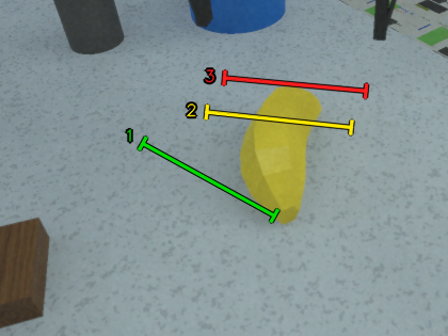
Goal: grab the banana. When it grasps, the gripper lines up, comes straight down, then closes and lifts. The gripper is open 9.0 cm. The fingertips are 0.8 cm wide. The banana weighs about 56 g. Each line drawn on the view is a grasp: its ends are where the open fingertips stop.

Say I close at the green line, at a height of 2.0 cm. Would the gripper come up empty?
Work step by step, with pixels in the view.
Open fingertips: (142, 143) and (274, 215)
Way in: clear.
Between the pads: nothing. They close 0.9 cm to the side of it.
Answer: Yes.
